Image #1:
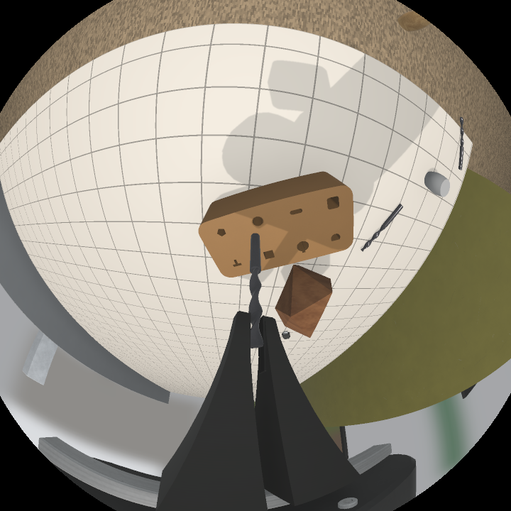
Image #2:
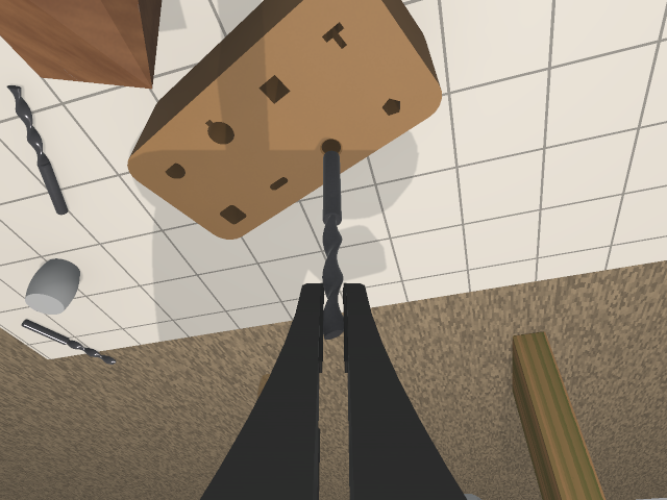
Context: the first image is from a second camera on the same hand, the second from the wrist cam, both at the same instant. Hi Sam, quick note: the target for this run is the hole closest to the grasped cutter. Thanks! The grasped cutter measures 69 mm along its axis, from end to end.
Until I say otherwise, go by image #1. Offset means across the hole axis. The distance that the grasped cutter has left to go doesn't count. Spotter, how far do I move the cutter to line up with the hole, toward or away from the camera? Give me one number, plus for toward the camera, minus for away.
+4.0 mm
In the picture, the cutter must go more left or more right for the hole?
More right
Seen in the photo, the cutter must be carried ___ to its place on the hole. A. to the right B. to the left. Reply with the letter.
A
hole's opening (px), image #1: (257, 221)
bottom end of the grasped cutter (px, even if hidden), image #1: (255, 236)
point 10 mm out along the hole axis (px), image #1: (258, 229)
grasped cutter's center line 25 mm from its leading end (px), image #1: (255, 263)
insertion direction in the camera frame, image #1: [-0.01, -0.62, 0.78]
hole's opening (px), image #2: (331, 148)
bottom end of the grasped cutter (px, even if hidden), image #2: (331, 156)
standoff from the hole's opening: 11.1 mm
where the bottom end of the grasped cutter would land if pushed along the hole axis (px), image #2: (331, 137)
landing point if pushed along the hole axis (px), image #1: (255, 227)
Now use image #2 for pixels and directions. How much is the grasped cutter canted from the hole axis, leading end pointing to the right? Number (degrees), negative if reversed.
-1
